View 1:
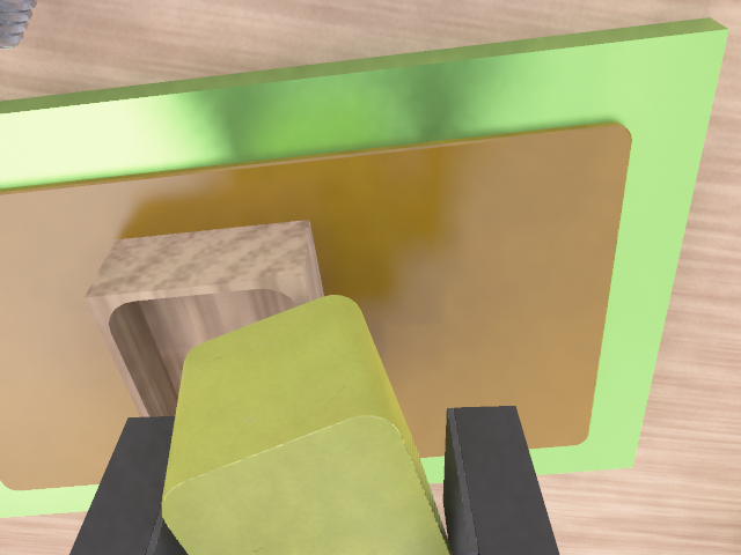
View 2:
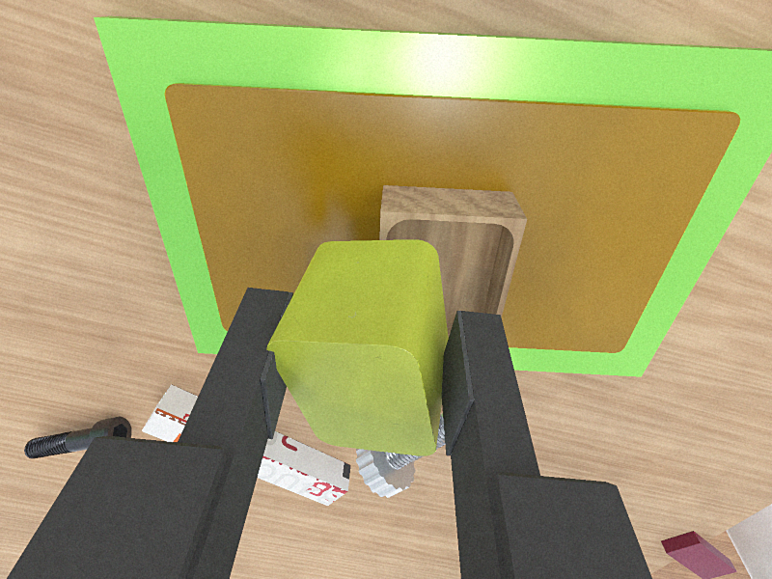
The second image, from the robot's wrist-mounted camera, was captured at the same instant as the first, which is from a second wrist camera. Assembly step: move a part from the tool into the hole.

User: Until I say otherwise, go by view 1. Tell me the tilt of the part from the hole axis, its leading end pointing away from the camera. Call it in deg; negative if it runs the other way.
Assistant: 11.5
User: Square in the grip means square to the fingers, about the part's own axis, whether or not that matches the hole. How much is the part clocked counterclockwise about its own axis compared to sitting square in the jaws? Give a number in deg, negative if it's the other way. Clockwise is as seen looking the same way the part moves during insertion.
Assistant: 16.8
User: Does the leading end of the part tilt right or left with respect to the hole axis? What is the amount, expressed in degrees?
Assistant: Left, 6.3 deg
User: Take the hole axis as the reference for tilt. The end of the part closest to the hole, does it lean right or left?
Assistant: It leans left.
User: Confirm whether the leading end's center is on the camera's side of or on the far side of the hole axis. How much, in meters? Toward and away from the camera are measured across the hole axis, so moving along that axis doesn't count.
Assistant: Camera's side, 0.004 m
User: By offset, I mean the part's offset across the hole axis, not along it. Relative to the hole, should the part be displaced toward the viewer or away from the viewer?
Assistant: Away from the viewer
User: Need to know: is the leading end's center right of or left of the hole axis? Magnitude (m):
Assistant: Right, 0.015 m
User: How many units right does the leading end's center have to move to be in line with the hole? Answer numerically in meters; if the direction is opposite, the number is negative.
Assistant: -0.015
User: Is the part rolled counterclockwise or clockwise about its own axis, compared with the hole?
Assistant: Counterclockwise
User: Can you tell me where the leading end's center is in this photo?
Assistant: [309, 414]
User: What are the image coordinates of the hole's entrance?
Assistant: [227, 389]
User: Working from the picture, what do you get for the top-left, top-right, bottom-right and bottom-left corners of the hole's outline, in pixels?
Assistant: [97, 304], [295, 285], [333, 457], [174, 470]
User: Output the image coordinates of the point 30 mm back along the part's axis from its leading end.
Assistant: [327, 552]
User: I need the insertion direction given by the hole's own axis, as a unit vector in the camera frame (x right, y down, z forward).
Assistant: [-0.01, -0.60, 0.80]
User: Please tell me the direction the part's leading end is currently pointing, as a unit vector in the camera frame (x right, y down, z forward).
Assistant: [-0.16, -0.44, 0.88]
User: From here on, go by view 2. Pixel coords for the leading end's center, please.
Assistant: [387, 303]
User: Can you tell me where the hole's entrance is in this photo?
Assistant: [442, 292]
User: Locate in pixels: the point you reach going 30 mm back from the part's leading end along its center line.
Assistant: [359, 400]
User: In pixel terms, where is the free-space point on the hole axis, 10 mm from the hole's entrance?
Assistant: [445, 315]
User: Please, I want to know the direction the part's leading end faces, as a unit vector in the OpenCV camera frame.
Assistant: [0.20, -0.69, 0.70]
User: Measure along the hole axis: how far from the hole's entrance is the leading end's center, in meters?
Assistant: 0.007 m
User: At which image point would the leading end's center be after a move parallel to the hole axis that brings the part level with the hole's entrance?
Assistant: [388, 287]
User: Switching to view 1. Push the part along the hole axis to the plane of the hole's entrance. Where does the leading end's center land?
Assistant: [311, 384]
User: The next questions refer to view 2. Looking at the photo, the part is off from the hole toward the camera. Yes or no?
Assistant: Yes
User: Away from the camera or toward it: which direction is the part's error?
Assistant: Toward the camera.
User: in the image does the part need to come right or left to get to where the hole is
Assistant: right
